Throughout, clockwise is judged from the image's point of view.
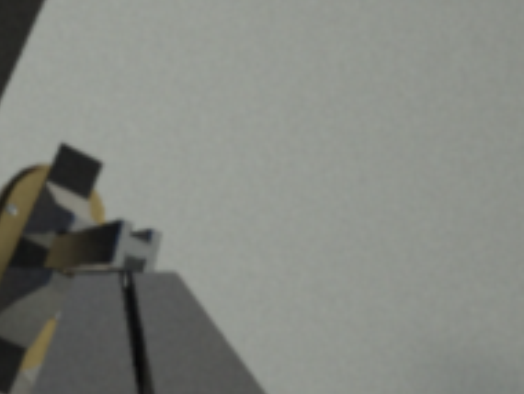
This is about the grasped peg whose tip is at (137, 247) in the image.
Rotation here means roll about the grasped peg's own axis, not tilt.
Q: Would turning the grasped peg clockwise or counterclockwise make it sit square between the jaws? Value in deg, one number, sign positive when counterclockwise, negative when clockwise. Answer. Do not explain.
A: -7
